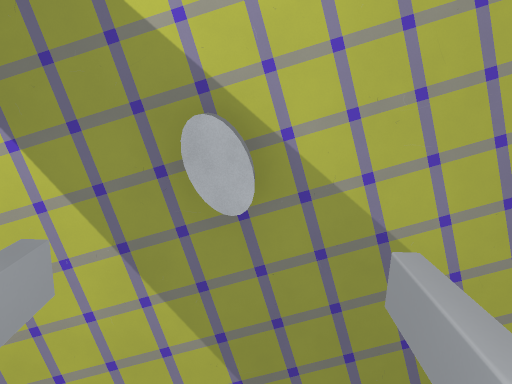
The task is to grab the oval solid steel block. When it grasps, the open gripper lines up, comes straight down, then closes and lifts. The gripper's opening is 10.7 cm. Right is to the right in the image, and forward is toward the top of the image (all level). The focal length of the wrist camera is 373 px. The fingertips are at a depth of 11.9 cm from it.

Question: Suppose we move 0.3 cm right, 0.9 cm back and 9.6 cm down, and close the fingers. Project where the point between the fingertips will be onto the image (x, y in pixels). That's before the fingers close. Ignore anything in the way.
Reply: (241, 213)

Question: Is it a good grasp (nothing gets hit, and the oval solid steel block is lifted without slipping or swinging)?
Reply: No

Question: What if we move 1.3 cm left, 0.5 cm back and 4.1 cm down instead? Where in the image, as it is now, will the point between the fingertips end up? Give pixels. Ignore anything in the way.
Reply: (200, 241)

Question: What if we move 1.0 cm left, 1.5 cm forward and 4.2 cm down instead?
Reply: (205, 196)
